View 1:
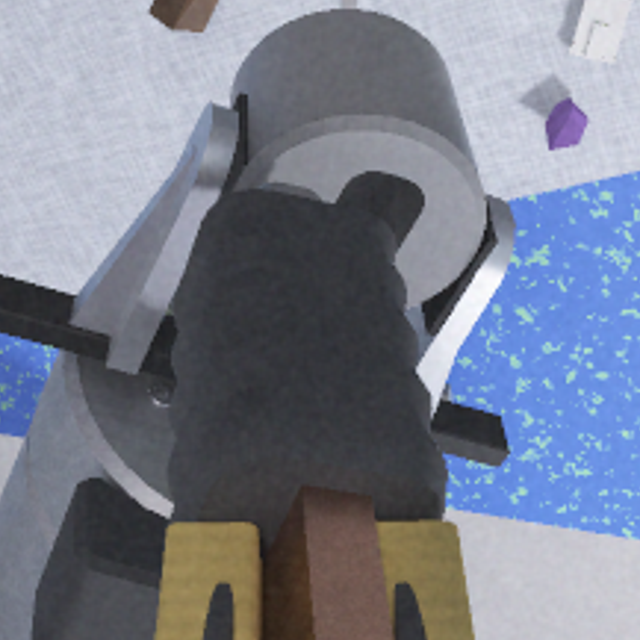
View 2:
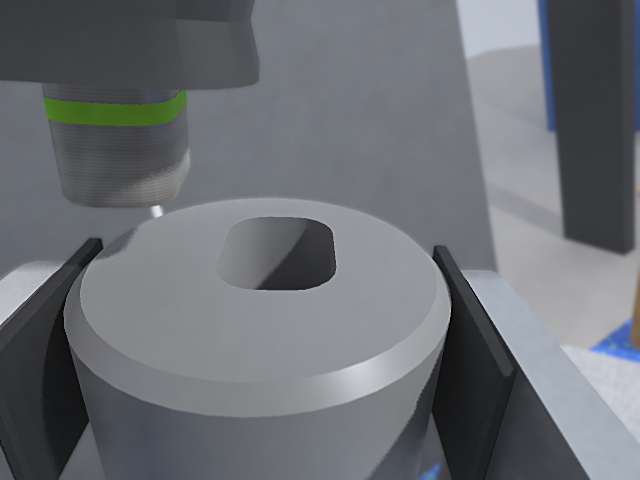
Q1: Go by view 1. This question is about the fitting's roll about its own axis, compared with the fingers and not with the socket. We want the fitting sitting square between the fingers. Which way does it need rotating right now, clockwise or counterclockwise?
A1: It needs rotating counterclockwise, by 19°.
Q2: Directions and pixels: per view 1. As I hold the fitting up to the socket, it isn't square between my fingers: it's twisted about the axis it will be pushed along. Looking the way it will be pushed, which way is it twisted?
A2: Clockwise
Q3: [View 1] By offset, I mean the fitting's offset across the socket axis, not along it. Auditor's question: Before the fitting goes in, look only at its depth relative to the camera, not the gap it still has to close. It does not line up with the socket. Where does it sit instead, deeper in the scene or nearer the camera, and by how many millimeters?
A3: Nearer the camera, 7.5 mm
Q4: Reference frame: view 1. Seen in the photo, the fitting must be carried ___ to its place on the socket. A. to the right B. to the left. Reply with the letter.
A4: A
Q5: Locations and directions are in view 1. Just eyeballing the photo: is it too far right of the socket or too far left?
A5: It's too far left.
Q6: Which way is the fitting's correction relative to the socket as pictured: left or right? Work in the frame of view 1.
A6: Right
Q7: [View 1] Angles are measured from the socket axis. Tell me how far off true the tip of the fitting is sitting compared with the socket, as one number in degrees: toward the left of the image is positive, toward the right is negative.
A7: 2°
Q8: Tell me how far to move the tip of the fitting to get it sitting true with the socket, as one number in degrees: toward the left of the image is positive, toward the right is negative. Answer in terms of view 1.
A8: -2°
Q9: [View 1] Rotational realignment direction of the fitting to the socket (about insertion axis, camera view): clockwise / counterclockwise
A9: clockwise
